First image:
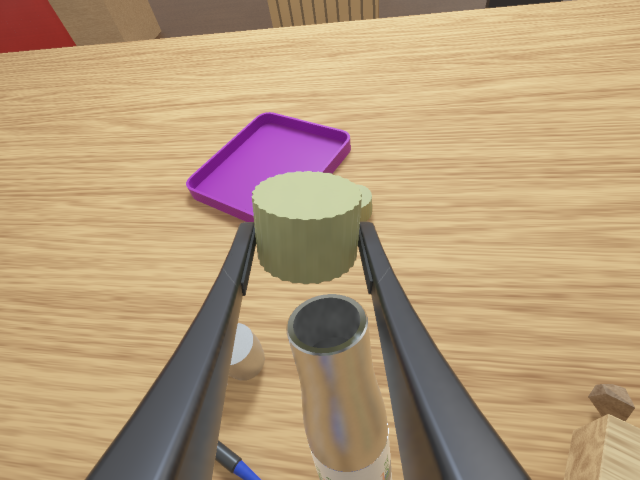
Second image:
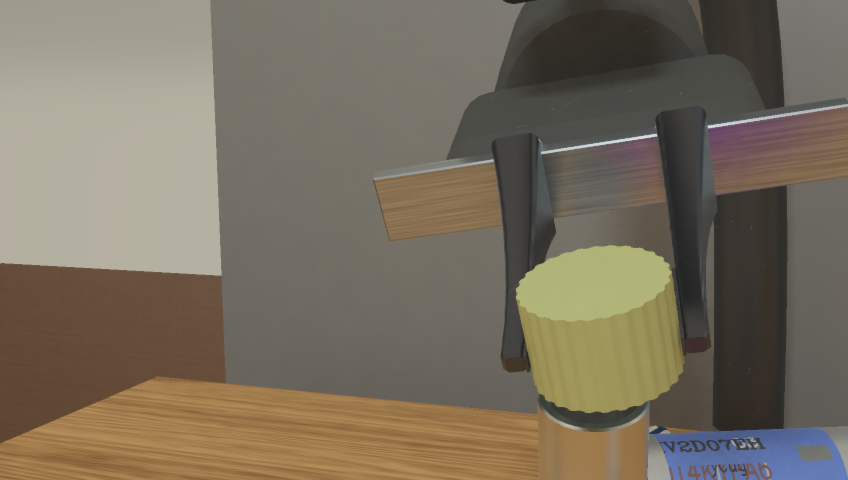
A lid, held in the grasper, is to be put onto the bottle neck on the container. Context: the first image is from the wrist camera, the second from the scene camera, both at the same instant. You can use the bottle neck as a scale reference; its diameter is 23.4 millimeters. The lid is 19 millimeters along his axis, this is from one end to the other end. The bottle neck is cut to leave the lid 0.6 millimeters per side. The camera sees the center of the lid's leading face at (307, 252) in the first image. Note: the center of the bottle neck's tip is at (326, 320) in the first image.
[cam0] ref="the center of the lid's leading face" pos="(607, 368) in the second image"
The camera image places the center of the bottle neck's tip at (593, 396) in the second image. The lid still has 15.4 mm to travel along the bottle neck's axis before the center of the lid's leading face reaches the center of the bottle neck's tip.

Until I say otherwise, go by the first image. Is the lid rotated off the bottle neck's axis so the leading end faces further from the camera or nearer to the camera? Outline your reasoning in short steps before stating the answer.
If it were straight, the lid would be seen about 56° from end-on
It's seen about 55° from end-on
Its rear end leans 56 - 55 = 1° nearer to the camera, so its leading end points further from the camera
=> Further
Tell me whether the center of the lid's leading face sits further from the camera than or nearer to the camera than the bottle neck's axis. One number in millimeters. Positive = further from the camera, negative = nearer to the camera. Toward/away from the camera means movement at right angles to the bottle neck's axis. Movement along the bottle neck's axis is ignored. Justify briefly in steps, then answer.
The first image: leading end at (307, 252), bottle neck at (326, 320)
The second image: leading end at (607, 368), bottle neck at (593, 396)
Let g be the gap along the axis, d the offset away from the first image's camera, and s the offset to the right in the first image
s ≈ -1.5 mm
In the first image it looks 20.1 mm out along the axis: 0.7 g + 0.71 d + 0.01 s = 20.1
In the second image it looks 5.3 mm out along the axis: 0.82 g - 0.57 d - 0.06 s = 5.3
Solving: g = 15.5 mm, d = 13.1 mm
=> +13.1
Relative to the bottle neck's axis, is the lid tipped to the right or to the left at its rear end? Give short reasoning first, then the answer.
Leading end at (307, 252)
10 mm back along its center line: (307, 222)
If it were straight, that would be at (301, 222)
The difference has a component of 5.8 px to the right
At about 3.64 px/mm, that's 5.8 / 3.64 = 1.6 mm
Its rear end leans asin(1.6 / 10) = 9° that way, so its leading end points to the left
=> Right
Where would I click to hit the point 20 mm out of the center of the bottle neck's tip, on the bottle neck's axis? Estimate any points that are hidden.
(315, 264)
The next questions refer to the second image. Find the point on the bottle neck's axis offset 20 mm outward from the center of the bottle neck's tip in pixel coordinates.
(593, 313)
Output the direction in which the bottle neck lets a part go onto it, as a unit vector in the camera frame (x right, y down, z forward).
[0.06, 0.90, 0.44]
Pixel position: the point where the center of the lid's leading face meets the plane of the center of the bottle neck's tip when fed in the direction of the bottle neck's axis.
(607, 434)
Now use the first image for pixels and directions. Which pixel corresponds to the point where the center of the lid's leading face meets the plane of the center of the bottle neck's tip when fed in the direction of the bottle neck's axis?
(315, 292)
